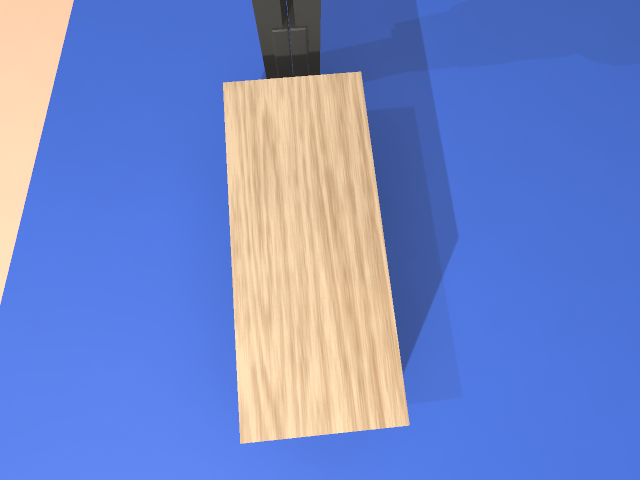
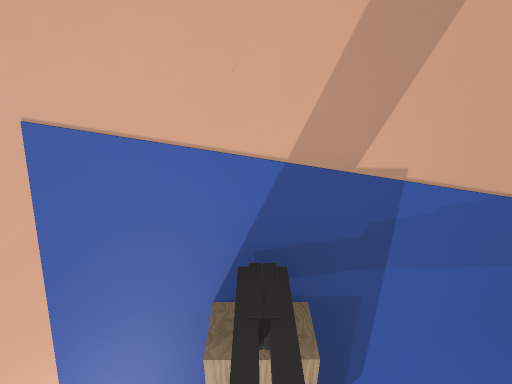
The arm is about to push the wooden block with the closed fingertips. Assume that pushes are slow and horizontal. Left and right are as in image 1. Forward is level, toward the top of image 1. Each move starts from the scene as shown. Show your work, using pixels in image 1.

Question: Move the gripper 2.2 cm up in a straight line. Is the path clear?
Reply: Path of the gripper's tip: (292, 66) to (289, 33)
Height above the table: 1.0 cm to 3.1 cm
Nothing is in the way.
Answer: Yes

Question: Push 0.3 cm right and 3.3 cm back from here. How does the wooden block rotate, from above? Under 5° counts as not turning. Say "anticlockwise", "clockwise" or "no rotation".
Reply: Center of mass: (308, 248)
Path: (292, 66) to (298, 128)
The line of the push goes through the center of mass.
That leaves almost no lever to turn it.
Answer: no rotation

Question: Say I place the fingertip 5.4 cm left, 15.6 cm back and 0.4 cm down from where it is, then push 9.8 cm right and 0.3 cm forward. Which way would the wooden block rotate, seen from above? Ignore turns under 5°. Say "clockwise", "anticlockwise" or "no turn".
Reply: Center of mass: (308, 248)
Path: (152, 408) to (395, 401)
Looking along the push, its line passes 6.2 cm right of the center of mass.
Pushing on the right turns it counterclockwise.
Answer: anticlockwise
